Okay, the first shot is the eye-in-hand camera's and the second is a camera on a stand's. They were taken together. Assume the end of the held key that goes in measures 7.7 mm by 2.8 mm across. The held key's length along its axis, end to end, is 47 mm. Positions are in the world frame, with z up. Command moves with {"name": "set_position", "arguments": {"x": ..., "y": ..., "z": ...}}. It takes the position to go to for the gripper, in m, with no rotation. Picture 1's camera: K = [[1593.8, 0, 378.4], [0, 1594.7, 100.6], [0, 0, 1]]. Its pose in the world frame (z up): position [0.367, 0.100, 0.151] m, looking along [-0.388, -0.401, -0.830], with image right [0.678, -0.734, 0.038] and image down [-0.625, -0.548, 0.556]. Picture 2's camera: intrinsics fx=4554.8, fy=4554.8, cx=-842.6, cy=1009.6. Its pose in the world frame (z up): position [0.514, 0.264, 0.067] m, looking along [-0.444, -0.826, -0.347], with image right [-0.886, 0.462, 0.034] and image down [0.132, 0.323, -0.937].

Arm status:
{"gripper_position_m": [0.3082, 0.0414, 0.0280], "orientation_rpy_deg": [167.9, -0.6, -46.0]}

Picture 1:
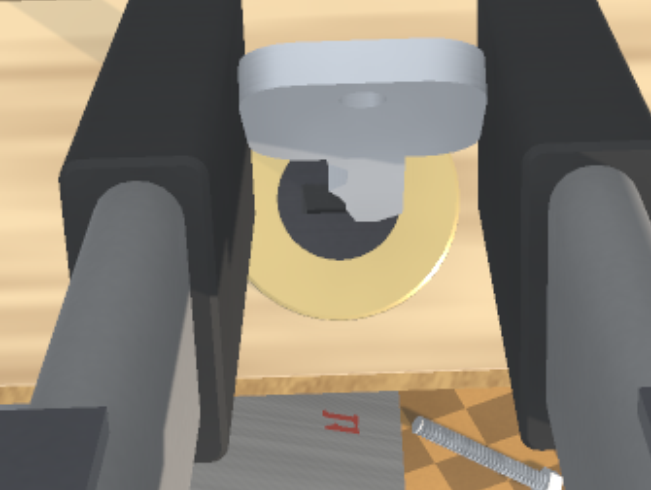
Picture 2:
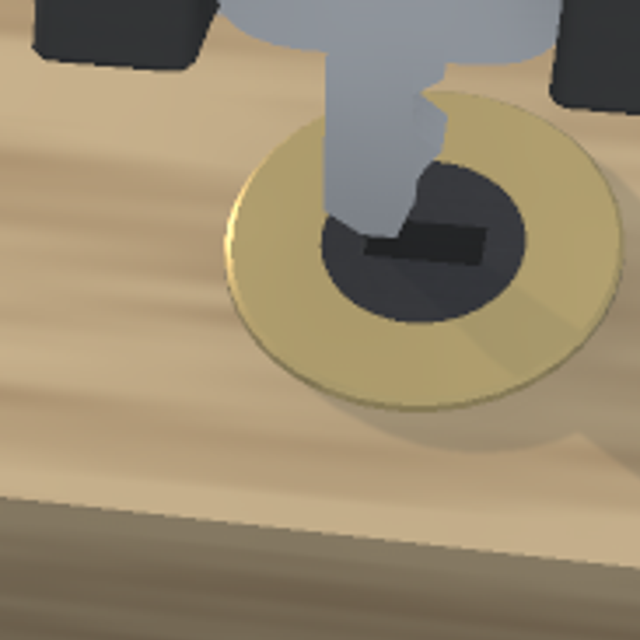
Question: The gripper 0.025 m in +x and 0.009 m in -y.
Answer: {"name": "set_position", "arguments": {"x": 0.3332, "y": 0.0324, "z": 0.0280}}
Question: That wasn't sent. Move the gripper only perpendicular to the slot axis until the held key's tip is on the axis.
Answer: {"name": "set_position", "arguments": {"x": 0.3069, "y": 0.0442, "z": 0.0270}}
